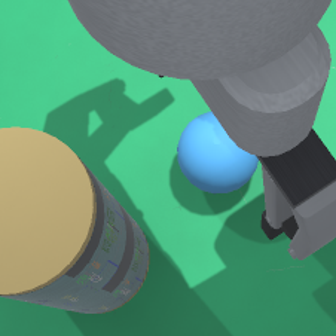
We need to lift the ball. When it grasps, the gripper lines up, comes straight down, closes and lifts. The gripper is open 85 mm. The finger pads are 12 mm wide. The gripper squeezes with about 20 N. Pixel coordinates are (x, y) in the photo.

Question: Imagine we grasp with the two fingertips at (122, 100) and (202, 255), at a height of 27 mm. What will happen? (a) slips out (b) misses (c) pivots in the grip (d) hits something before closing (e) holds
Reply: b
